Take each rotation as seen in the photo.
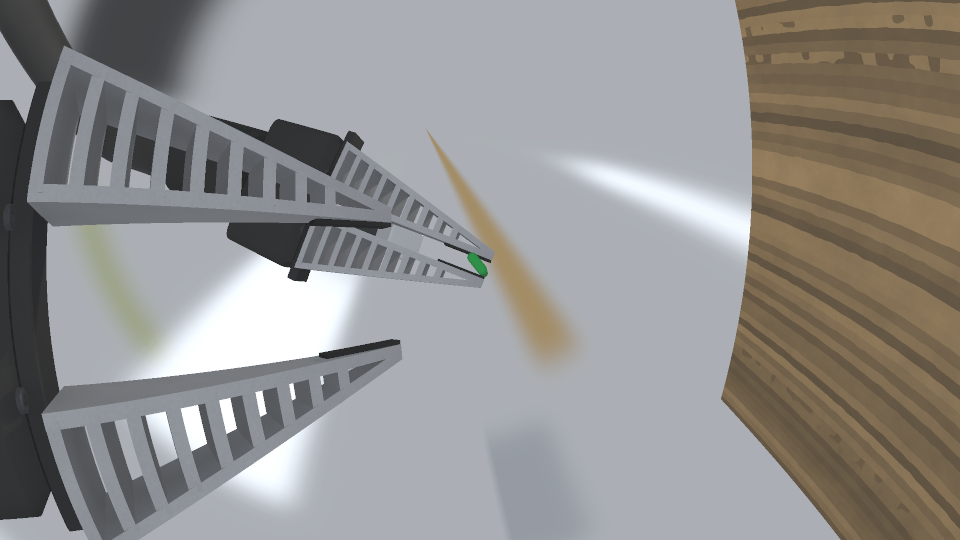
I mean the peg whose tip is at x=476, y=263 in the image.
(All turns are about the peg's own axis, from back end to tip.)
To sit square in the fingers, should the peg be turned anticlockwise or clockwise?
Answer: Anticlockwise

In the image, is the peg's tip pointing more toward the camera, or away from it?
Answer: Toward
